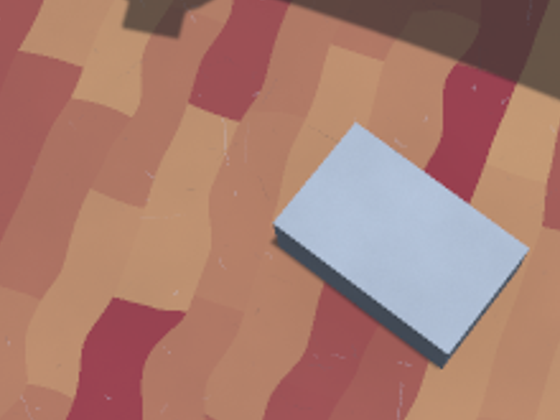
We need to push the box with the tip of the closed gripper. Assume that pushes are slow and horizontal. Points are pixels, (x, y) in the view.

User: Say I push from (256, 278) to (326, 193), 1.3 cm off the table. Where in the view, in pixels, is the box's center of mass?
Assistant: (399, 247)

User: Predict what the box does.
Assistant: It slides, and turns clockwise by about 30° (seen from above).
